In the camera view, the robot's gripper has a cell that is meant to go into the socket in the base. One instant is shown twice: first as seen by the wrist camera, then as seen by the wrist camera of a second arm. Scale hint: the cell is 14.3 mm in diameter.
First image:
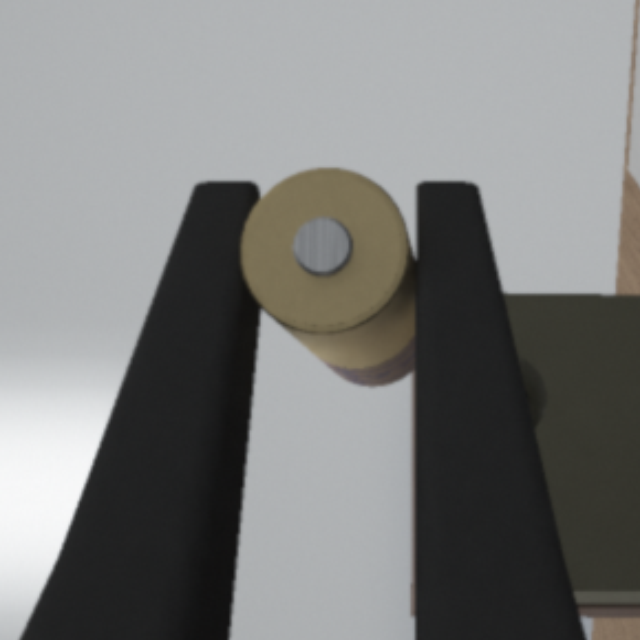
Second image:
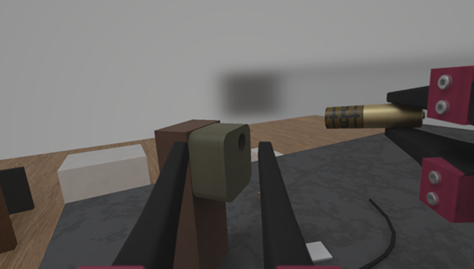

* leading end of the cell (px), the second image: (326, 118)
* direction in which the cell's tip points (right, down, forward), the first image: [0.05, 0.27, 0.96]
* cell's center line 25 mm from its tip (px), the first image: (353, 295)

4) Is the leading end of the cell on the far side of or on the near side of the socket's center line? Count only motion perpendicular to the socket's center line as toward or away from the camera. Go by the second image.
near side

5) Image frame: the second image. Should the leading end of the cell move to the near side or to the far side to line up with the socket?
far side
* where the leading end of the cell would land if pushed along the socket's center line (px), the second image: (237, 116)
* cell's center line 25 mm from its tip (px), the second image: (369, 116)
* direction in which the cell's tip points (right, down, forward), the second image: [-0.84, 0.00, 0.54]
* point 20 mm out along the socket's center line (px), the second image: (265, 144)
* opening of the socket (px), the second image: (242, 142)

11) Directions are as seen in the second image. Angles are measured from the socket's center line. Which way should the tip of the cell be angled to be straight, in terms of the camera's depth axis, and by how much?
Toward the camera, 9°

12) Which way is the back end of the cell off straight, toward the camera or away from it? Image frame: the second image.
Toward the camera, by 9°.
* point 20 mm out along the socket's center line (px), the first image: (515, 368)
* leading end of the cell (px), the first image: (373, 328)

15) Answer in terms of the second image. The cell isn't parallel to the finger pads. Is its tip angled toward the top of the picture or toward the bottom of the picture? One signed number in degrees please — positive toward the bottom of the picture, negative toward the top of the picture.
3
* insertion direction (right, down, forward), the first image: [-0.03, 0.40, 0.92]
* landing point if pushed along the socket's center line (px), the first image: (373, 430)
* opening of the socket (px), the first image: (503, 396)

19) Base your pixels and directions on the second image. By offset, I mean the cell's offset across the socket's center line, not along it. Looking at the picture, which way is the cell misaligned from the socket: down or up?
Up

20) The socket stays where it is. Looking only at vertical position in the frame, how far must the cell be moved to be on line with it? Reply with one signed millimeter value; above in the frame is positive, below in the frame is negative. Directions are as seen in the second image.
-20.4 mm

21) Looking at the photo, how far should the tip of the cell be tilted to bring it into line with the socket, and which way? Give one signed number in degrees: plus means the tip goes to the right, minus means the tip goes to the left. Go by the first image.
-5°

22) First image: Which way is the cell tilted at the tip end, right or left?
Right
